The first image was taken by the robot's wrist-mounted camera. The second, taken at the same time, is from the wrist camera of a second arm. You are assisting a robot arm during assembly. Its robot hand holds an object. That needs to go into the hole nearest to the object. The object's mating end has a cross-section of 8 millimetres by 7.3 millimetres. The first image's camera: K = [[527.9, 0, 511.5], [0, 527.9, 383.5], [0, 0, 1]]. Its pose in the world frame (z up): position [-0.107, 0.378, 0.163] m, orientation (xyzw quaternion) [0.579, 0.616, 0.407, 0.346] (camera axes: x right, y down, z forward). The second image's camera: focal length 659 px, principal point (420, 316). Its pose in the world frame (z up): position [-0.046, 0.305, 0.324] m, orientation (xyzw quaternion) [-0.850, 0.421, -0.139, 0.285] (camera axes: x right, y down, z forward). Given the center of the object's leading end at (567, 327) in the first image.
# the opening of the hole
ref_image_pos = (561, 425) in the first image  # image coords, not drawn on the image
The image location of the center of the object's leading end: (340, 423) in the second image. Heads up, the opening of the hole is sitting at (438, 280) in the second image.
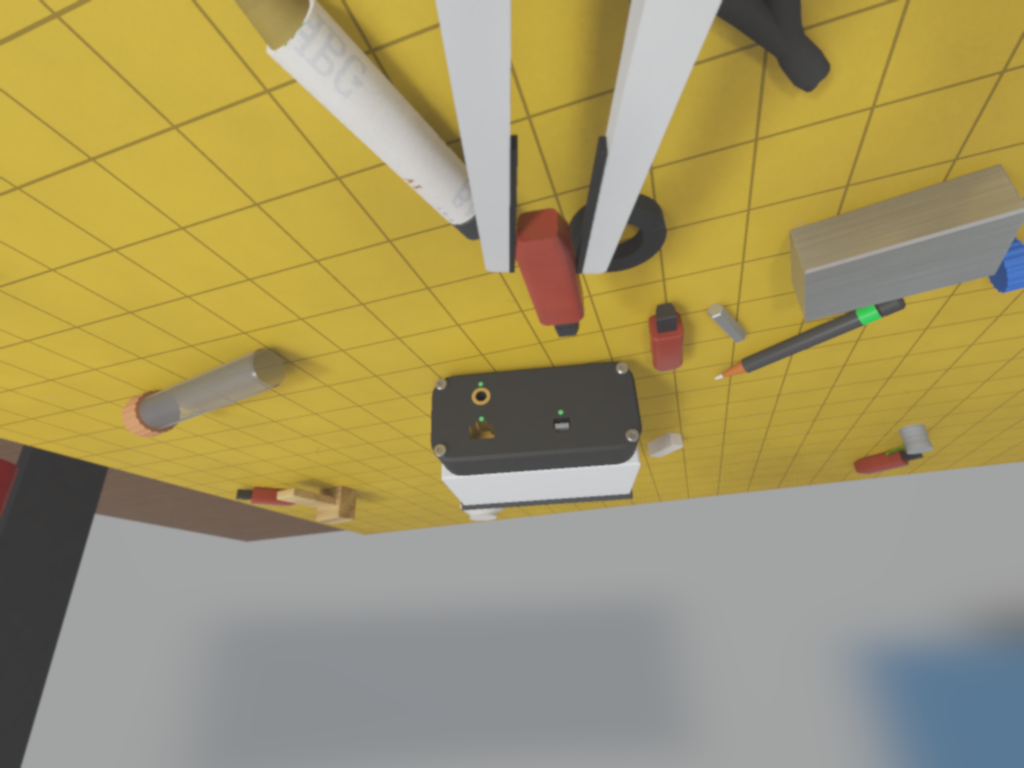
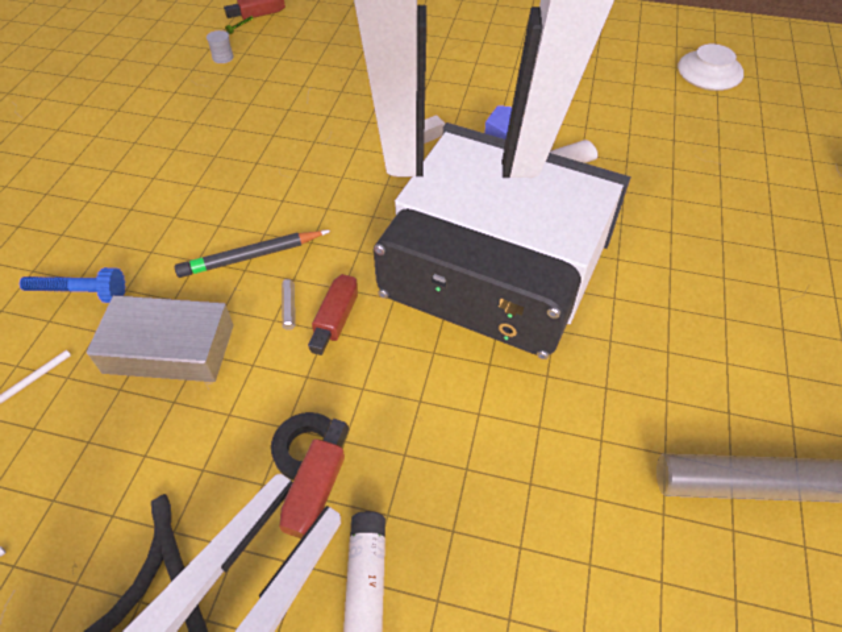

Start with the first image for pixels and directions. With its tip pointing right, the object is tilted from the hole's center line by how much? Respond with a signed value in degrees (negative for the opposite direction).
8
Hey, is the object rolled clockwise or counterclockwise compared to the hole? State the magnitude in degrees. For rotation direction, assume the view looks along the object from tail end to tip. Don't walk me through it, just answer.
clockwise, 3°
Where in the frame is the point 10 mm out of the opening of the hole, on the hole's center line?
(561, 417)
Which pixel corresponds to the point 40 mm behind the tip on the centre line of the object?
(543, 247)
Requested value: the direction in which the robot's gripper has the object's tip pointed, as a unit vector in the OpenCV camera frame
[0.24, 0.42, 0.87]
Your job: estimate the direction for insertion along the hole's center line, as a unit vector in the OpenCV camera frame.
[0.11, 0.42, 0.90]
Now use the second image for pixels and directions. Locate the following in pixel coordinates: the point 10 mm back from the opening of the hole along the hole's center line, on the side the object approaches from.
(429, 294)
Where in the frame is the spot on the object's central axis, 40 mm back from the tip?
(301, 511)
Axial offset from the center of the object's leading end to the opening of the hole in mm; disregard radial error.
90.2 mm
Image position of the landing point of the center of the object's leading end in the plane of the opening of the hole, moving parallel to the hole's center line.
(431, 277)
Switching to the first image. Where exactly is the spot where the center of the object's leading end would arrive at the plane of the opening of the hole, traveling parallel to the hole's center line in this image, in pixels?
(570, 425)
